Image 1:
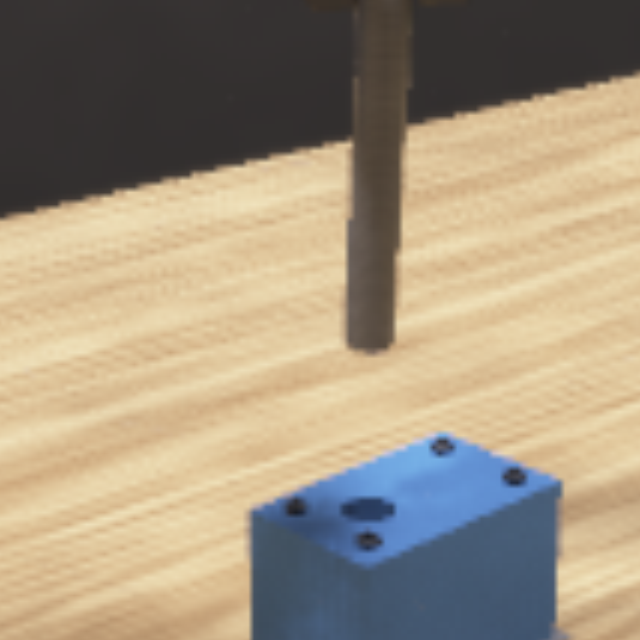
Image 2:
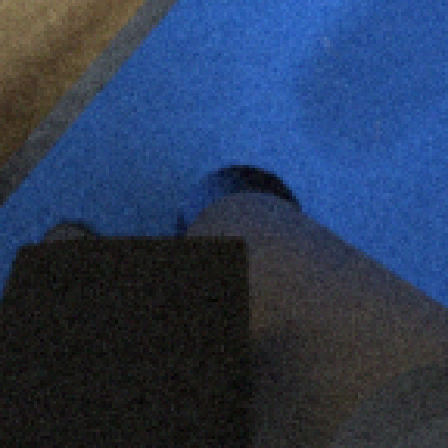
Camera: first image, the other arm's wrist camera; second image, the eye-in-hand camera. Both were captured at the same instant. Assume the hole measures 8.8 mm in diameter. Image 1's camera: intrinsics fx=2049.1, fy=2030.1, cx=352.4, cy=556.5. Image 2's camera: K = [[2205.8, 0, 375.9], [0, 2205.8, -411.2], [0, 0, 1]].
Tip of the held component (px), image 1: [368, 347]
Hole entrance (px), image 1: [369, 509]
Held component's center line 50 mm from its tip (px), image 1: [384, 22]
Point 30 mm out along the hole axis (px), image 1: [368, 335]
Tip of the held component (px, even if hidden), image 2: [248, 263]
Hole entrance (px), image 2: [240, 231]
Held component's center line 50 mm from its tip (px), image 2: [350, 388]
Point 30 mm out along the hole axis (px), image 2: [251, 287]
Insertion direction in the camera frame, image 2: [-0.08, 0.18, 0.98]
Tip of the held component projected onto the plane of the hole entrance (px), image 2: [238, 216]
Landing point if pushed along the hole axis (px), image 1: [368, 506]
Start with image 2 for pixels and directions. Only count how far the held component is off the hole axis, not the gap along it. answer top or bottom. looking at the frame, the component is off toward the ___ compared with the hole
top
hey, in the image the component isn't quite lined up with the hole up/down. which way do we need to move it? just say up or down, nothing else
down
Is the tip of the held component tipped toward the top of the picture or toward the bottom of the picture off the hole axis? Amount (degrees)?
Down, 2°
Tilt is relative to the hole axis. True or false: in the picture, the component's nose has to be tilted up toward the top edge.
True
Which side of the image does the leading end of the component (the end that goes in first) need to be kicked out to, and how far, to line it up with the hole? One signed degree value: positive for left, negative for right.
-3°
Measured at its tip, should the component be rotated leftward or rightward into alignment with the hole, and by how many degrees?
Rightward, 3°
